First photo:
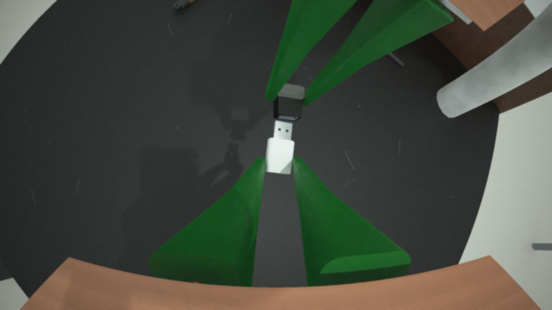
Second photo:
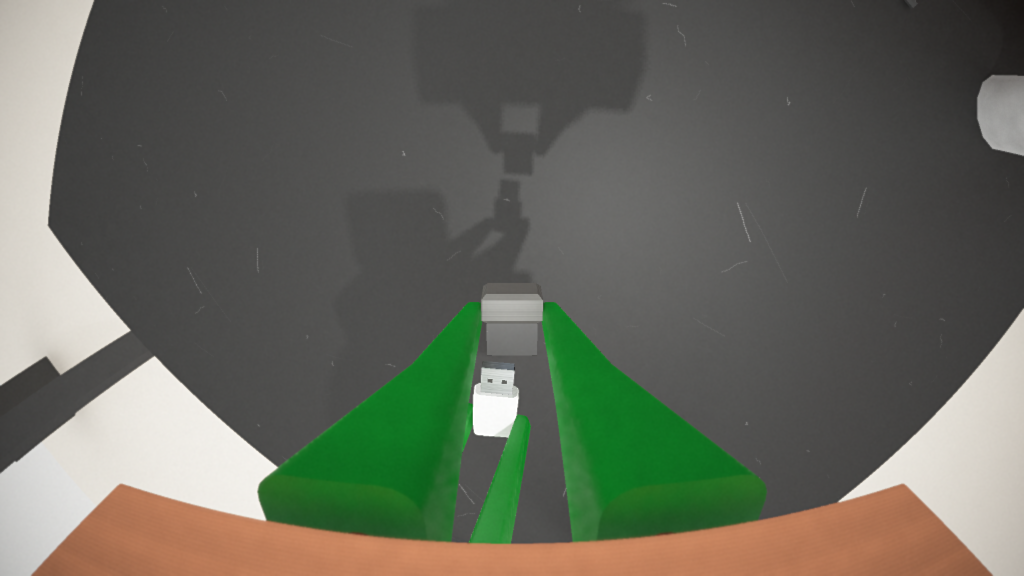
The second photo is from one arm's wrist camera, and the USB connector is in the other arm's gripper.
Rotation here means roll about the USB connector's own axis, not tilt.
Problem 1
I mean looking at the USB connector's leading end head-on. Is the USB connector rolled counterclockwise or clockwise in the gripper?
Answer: counterclockwise
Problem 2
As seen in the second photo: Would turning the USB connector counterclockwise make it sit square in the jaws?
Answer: no
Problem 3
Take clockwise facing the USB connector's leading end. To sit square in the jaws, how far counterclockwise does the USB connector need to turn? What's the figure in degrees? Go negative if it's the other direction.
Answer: -18
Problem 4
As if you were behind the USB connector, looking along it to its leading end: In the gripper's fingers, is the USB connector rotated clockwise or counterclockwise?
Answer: clockwise
